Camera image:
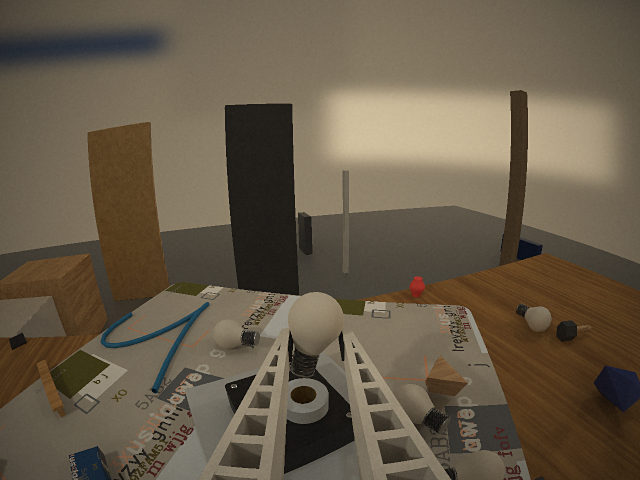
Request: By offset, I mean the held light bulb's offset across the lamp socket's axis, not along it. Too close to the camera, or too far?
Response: Too far.

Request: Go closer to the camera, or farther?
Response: Closer.

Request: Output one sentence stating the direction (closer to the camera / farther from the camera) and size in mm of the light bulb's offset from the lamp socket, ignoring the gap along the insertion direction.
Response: The light bulb is 2 mm farther from the camera.

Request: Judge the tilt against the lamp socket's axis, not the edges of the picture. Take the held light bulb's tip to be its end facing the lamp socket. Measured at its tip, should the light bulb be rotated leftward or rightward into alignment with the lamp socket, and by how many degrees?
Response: Rightward, 17°

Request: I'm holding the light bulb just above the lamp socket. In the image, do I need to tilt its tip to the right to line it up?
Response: Yes

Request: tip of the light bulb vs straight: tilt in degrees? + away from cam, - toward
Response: -12°

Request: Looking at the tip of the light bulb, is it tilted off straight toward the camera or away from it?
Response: Toward

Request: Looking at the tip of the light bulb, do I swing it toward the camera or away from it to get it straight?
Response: Away
